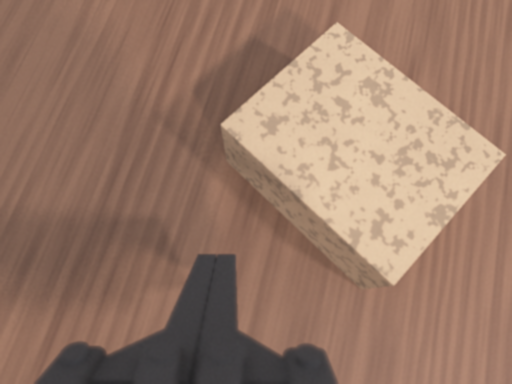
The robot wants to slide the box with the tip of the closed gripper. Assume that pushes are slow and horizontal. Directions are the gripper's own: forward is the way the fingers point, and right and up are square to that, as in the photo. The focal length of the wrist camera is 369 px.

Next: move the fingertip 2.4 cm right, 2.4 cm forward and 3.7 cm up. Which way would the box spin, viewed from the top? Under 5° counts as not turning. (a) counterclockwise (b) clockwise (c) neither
b

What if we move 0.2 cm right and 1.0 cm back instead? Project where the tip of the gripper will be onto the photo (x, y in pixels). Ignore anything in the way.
[220, 307]

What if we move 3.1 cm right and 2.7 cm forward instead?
[308, 250]

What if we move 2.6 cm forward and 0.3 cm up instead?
[223, 243]

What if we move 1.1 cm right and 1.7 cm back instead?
[254, 323]

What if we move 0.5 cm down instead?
[217, 302]
